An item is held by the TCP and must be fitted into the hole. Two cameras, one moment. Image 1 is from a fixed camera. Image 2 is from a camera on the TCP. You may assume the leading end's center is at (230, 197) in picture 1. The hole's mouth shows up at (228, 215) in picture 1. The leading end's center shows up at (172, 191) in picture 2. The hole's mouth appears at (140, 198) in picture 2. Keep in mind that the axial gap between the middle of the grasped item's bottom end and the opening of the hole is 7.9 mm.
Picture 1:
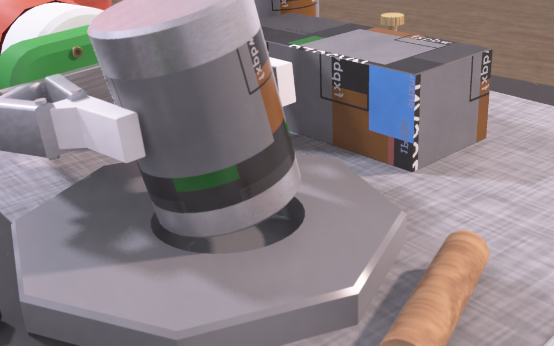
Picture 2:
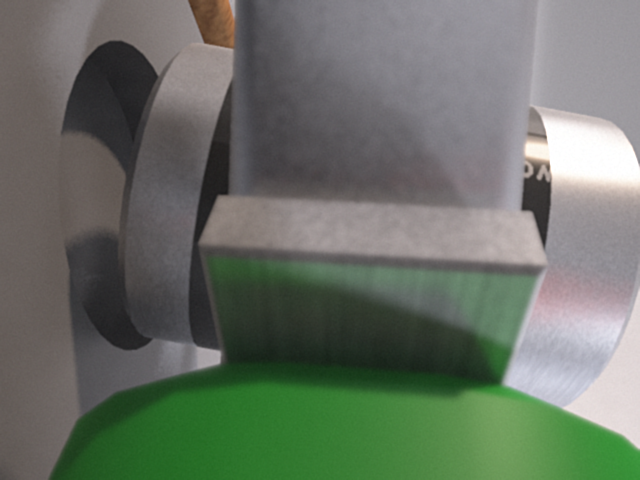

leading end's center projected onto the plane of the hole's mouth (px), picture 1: (231, 214)
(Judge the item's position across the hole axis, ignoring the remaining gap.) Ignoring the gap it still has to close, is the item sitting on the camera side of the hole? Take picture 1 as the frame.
No
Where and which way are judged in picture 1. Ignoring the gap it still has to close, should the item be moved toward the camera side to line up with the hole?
Yes
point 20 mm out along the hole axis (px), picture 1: (224, 172)
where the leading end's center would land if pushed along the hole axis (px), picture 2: (137, 192)
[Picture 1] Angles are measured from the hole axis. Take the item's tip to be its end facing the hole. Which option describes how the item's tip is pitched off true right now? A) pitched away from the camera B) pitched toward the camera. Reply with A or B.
A
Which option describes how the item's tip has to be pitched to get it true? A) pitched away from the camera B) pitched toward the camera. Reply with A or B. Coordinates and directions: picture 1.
B
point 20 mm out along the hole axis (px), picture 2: (228, 196)
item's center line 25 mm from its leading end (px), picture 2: (284, 212)
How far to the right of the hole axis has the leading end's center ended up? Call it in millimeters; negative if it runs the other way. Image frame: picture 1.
1
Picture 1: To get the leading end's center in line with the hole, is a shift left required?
yes
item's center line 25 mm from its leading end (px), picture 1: (213, 146)
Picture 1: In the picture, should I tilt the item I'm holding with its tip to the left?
Yes
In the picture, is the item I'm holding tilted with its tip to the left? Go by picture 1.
No
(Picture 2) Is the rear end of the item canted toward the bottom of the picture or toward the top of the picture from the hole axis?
down
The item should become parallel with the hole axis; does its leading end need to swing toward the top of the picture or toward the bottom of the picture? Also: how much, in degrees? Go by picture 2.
11.7° down
